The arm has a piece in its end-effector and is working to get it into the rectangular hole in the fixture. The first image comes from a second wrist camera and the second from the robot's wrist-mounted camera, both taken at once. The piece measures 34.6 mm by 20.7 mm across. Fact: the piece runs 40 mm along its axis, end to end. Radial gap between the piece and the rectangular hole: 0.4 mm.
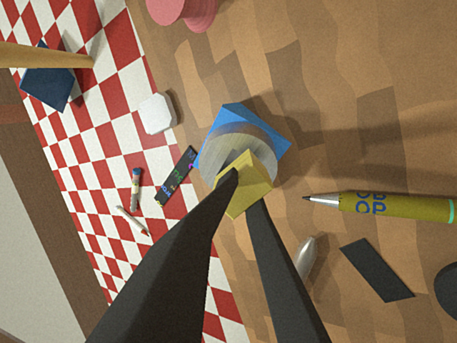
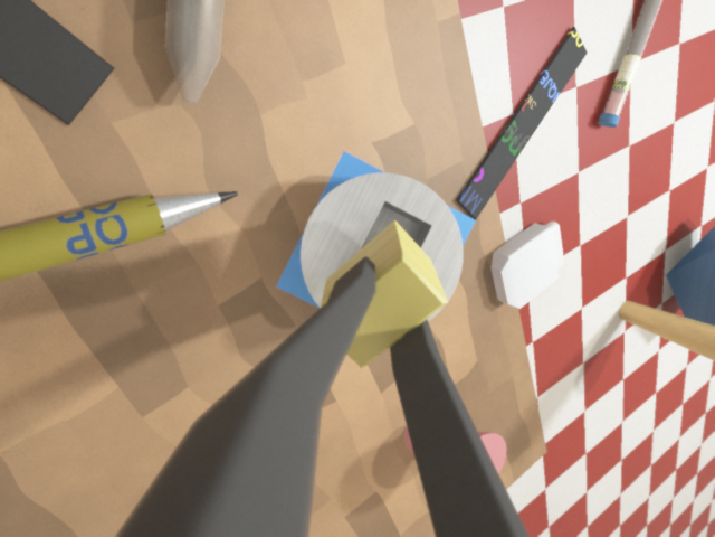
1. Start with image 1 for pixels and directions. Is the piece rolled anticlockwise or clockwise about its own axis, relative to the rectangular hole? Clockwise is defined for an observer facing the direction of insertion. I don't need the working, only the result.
clockwise

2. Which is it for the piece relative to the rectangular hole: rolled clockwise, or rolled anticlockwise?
clockwise

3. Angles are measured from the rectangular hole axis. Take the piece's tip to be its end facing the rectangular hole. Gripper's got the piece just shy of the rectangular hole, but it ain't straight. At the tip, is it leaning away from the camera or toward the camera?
Away

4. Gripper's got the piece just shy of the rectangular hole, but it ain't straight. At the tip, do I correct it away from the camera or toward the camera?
Toward

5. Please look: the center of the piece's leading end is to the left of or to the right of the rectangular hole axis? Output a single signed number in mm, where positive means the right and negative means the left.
5

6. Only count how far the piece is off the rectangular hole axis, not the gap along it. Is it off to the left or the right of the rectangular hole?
right

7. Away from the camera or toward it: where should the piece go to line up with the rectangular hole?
Away from it

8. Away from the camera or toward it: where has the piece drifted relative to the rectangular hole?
Toward it

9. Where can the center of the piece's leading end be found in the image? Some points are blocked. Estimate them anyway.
[240, 171]

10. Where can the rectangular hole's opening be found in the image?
[234, 169]

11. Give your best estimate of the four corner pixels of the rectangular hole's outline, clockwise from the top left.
[232, 148], [256, 160], [236, 188], [214, 178]

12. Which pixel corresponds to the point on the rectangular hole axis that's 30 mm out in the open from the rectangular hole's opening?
[230, 193]

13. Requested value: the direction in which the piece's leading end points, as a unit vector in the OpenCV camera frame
[0.02, -0.34, 0.94]

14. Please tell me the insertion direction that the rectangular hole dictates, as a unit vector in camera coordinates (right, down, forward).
[0.11, -0.59, 0.80]

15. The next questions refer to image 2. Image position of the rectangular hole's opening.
[388, 252]

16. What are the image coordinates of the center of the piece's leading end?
[378, 268]

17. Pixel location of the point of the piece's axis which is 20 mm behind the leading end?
[379, 289]

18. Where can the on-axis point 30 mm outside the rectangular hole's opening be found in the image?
[401, 256]

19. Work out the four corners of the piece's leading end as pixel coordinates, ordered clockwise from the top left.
[331, 278], [394, 223], [426, 258], [362, 310]

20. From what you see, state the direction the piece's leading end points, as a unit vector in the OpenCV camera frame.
[0.02, -0.34, 0.94]

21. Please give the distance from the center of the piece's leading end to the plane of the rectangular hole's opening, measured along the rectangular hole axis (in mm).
10

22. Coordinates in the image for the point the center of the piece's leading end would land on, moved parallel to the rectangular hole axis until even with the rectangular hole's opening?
[375, 266]

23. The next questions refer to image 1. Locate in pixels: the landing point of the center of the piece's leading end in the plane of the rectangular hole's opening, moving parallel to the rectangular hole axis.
[241, 164]
